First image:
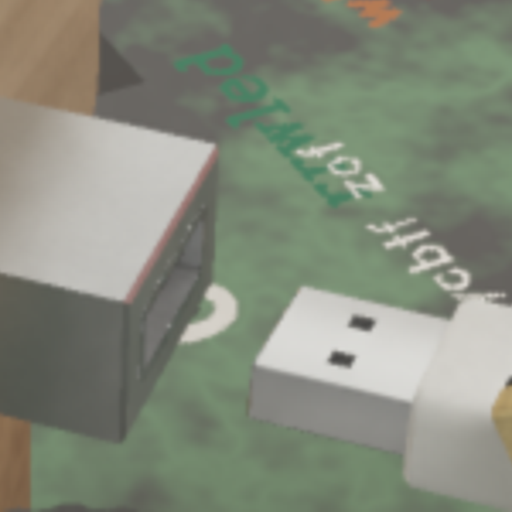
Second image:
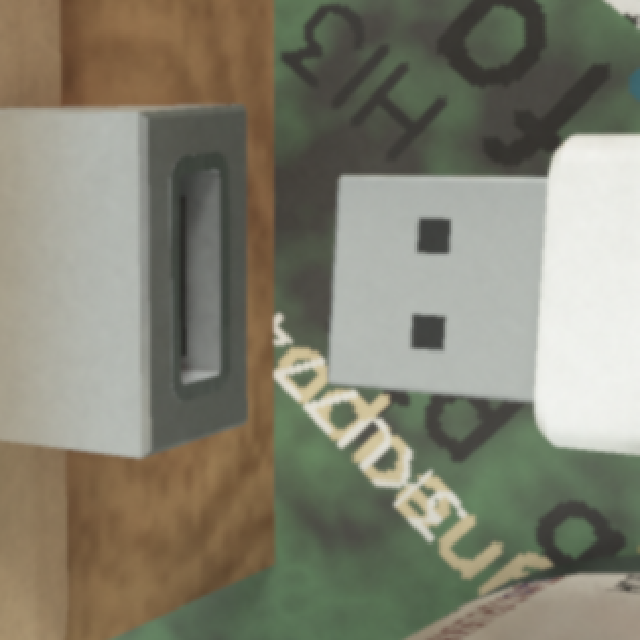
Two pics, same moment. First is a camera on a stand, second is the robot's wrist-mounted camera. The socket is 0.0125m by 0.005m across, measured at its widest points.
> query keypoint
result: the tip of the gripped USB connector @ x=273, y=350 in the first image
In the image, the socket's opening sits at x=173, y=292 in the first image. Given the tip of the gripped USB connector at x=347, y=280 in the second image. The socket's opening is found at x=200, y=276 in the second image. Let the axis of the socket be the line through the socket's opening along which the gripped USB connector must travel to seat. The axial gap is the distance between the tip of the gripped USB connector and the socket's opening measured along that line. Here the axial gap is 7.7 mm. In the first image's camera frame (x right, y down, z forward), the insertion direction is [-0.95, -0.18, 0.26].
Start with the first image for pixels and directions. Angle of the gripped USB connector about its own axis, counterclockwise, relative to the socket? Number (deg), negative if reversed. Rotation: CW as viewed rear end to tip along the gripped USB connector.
-7.2
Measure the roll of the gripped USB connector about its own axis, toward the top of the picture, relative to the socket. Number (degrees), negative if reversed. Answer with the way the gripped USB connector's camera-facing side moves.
7.2
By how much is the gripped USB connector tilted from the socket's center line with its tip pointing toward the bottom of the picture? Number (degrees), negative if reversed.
0.0
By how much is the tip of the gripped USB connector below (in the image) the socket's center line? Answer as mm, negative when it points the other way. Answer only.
2.4
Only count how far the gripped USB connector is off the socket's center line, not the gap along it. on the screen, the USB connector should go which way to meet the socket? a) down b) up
b
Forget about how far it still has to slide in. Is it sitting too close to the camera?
No
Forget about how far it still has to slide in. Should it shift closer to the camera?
Yes
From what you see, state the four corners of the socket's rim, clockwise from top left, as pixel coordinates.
x=202, y=216, x=200, y=270, x=143, y=371, x=145, y=314
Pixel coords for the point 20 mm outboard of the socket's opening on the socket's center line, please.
x=440, y=355
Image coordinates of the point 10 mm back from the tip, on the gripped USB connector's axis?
x=407, y=382
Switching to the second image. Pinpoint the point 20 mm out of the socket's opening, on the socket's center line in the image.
x=551, y=294
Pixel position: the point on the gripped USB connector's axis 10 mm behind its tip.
x=527, y=289
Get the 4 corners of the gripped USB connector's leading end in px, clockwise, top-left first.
x=336, y=173, x=370, y=178, x=358, y=382, x=324, y=384
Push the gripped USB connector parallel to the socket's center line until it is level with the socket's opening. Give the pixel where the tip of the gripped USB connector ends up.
x=224, y=273
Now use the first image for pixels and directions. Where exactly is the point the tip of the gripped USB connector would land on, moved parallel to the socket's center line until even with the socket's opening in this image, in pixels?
x=171, y=326
